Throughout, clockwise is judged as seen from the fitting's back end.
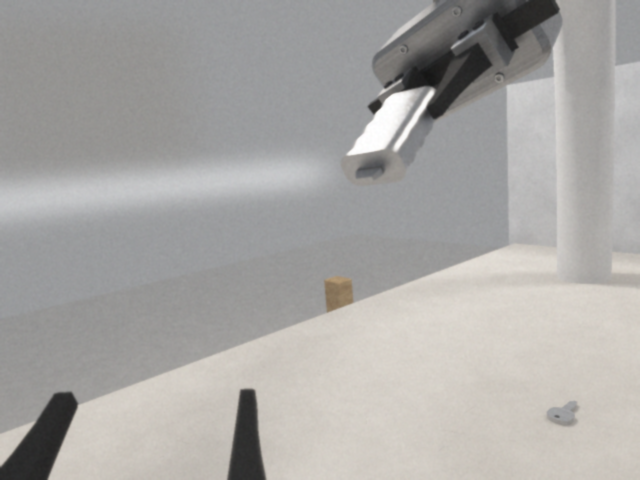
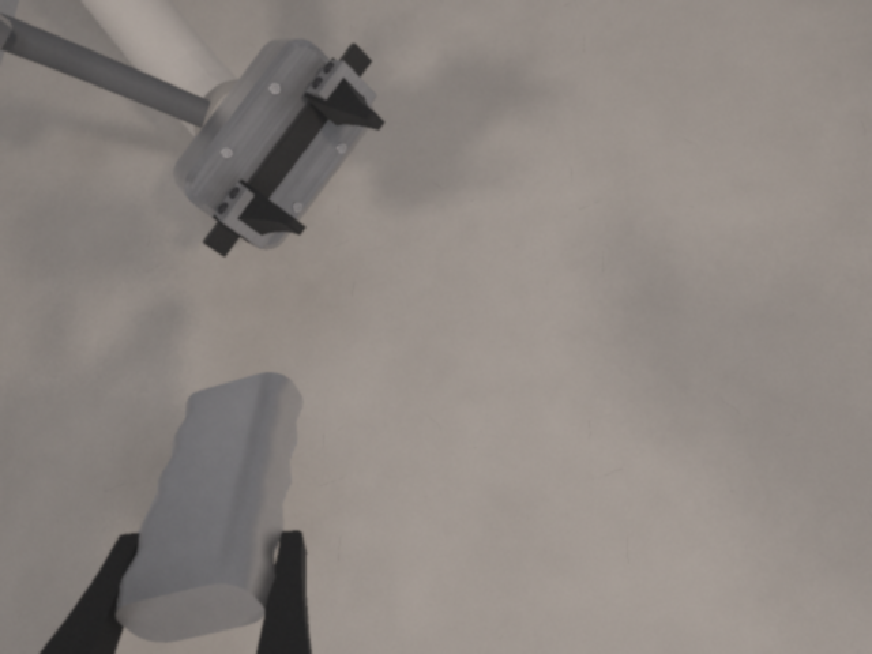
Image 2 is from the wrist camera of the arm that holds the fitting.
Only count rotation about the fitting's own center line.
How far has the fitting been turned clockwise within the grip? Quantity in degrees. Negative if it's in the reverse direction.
-17.4

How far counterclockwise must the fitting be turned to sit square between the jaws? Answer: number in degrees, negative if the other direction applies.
-17.4

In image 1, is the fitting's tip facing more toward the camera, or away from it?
toward
